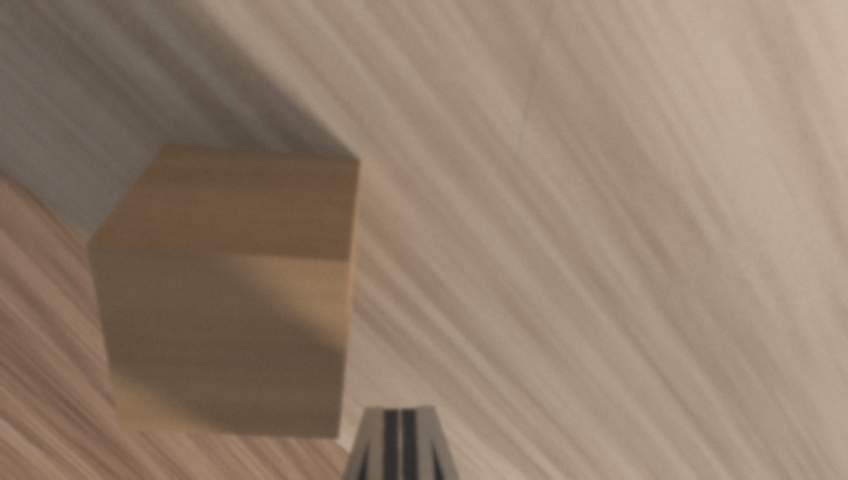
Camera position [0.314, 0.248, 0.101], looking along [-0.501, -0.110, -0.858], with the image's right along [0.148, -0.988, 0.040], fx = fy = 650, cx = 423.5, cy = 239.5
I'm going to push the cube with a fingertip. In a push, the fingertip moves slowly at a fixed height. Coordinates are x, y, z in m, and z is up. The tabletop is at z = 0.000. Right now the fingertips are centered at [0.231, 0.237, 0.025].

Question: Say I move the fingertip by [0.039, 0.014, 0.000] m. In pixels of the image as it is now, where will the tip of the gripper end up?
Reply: [331, 223]

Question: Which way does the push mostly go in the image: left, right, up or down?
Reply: up

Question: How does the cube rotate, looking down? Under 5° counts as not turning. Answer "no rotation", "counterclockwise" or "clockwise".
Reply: counterclockwise

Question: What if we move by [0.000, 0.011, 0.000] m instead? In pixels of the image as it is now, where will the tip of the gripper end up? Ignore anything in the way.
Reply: [336, 432]
